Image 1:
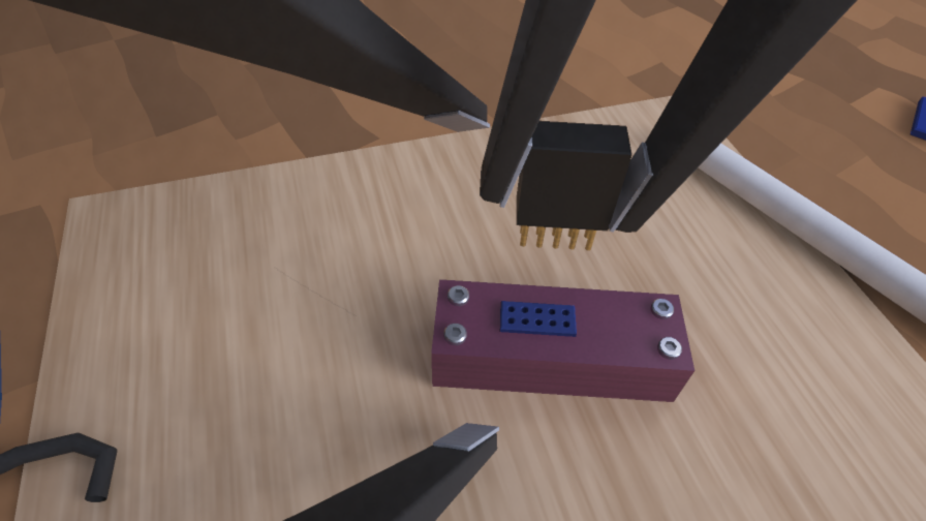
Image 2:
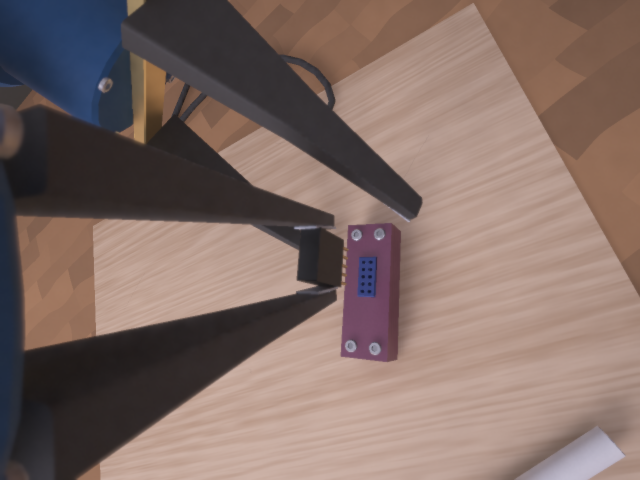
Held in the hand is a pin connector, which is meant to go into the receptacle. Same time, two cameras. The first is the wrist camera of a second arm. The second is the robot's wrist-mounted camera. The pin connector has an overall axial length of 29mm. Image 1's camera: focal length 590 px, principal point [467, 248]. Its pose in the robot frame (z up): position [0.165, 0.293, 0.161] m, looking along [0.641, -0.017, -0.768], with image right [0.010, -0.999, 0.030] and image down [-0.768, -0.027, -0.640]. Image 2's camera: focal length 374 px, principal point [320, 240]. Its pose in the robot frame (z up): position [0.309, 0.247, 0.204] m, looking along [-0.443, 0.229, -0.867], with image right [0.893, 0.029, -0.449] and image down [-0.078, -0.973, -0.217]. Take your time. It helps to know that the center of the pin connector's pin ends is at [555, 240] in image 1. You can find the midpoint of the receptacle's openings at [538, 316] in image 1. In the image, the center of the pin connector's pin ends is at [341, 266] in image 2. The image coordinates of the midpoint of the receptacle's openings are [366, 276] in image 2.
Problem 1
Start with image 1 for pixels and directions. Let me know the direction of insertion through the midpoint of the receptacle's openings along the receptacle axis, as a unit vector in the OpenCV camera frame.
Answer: [-0.03, 0.64, 0.77]
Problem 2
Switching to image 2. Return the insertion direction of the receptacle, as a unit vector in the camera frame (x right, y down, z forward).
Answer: [0.45, 0.22, 0.87]
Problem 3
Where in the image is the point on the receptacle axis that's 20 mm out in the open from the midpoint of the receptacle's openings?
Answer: [350, 270]
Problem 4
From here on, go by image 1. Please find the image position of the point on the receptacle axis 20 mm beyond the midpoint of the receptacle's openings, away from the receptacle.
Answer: [549, 268]
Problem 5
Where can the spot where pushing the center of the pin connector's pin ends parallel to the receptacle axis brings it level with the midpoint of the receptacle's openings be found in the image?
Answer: [538, 315]
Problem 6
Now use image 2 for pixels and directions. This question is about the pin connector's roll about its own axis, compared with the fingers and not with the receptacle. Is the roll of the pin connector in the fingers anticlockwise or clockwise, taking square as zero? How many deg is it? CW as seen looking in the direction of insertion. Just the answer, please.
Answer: 0°
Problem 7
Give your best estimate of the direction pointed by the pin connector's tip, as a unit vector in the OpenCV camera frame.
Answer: [0.45, 0.22, 0.87]
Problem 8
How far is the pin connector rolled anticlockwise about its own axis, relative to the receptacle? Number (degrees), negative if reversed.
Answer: 0
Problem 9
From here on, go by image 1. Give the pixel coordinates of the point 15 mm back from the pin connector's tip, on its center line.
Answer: [566, 190]
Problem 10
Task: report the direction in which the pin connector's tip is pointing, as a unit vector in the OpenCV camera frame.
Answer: [-0.03, 0.64, 0.77]
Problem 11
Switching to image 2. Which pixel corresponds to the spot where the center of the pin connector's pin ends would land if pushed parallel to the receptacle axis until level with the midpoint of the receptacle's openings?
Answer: [366, 276]
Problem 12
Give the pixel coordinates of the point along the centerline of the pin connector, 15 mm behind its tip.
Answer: [325, 260]
